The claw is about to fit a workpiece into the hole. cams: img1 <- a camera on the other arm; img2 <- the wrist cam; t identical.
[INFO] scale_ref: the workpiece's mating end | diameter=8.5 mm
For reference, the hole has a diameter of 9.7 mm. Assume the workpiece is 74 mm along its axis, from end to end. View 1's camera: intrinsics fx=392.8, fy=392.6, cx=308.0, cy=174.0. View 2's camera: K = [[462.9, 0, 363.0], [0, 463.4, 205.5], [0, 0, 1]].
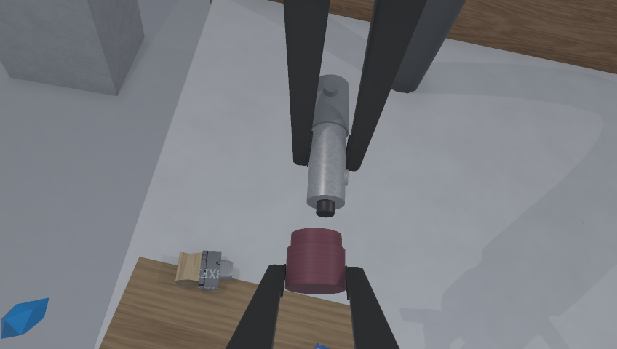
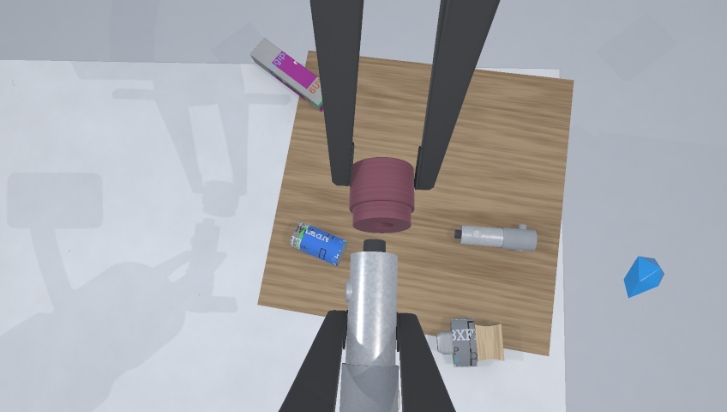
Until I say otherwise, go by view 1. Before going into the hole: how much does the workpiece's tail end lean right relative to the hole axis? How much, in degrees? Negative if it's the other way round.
1
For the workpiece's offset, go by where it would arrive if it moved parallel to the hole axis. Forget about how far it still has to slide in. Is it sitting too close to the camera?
Yes
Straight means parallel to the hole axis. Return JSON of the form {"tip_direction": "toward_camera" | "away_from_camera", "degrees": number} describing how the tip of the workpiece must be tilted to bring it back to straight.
{"tip_direction": "away_from_camera", "degrees": 2}
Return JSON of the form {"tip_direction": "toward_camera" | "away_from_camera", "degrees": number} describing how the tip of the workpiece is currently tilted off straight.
{"tip_direction": "toward_camera", "degrees": 2}
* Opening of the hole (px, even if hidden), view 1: (316, 235)
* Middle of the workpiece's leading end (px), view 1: (325, 214)
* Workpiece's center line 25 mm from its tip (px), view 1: (327, 165)
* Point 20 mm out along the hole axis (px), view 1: (317, 195)
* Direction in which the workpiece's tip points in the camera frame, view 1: [-0.06, 0.88, -0.47]
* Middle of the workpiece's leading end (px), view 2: (374, 241)
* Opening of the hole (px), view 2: (381, 225)
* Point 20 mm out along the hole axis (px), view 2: (381, 276)
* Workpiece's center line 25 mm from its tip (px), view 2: (372, 309)
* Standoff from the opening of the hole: 8.1 mm
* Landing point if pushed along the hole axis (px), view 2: (374, 220)
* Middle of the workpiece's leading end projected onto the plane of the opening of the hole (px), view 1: (325, 231)
